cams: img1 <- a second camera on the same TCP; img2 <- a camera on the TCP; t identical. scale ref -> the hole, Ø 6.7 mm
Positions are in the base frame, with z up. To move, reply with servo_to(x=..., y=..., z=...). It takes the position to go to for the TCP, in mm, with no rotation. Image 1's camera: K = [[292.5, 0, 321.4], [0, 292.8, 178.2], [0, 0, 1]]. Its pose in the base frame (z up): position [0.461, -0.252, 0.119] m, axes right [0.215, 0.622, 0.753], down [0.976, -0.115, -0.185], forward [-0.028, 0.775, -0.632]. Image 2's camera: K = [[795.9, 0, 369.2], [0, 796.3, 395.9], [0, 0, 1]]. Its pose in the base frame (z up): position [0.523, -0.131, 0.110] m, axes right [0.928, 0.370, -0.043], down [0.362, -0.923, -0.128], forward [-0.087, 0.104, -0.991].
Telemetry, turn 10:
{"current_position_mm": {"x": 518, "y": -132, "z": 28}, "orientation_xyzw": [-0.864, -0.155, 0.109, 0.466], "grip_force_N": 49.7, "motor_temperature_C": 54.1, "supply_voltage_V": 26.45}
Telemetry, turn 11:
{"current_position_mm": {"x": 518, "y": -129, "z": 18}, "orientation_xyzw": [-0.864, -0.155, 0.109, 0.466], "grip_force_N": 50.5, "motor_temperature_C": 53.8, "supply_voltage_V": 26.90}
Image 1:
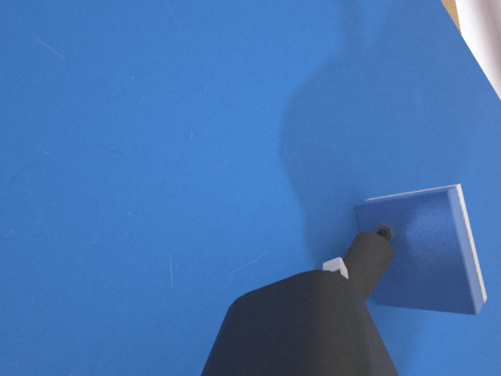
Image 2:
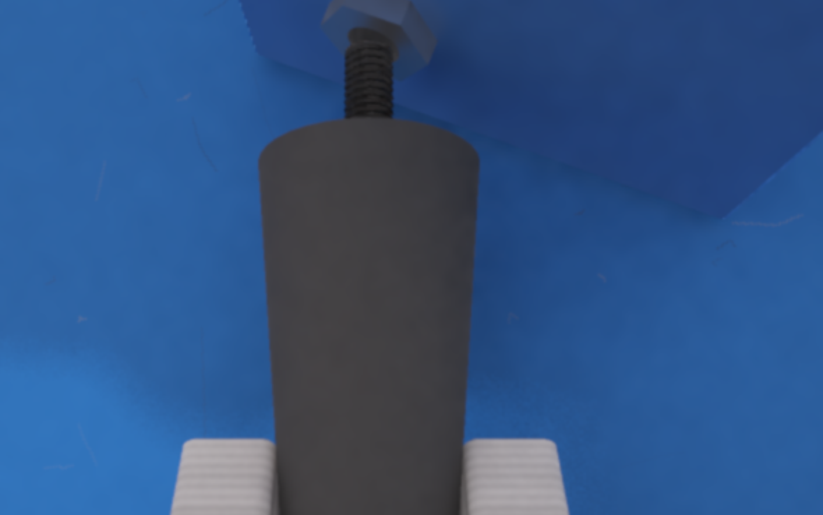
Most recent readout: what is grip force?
50.5 N
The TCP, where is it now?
{"x": 518, "y": -129, "z": 18}
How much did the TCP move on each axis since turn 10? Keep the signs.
{"x": 0, "y": 3, "z": -10}
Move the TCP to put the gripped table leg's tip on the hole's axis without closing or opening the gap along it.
servo_to(x=518, y=-129, z=18)
